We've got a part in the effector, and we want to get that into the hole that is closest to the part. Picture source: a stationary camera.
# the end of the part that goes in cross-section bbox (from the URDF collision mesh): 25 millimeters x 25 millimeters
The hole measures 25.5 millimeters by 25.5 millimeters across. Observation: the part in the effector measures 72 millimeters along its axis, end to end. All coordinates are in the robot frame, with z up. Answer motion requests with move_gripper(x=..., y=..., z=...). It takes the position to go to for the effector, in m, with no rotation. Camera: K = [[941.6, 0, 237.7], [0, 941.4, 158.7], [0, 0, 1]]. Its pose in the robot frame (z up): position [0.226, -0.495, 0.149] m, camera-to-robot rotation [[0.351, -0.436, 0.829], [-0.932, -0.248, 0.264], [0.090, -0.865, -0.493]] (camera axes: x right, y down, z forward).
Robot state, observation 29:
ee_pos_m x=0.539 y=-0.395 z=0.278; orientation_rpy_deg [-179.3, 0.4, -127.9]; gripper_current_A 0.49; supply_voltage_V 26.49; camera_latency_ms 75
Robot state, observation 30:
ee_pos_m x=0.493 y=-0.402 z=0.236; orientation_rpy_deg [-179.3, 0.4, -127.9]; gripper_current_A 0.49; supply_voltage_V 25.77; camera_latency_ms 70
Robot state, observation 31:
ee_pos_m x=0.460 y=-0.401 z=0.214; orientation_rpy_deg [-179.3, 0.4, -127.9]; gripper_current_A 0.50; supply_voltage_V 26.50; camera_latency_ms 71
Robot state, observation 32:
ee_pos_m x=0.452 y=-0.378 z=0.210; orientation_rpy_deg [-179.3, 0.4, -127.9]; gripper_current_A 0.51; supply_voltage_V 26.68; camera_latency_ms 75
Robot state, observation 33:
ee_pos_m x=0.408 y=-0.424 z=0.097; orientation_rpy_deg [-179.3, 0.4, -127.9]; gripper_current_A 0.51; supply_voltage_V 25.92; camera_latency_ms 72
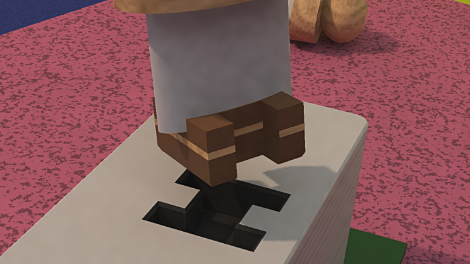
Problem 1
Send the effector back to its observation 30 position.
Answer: move_gripper(x=0.493, y=-0.402, z=0.236)

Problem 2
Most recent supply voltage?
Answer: 25.92 V

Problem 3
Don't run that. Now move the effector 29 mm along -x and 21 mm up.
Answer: move_gripper(x=0.379, y=-0.424, z=0.118)
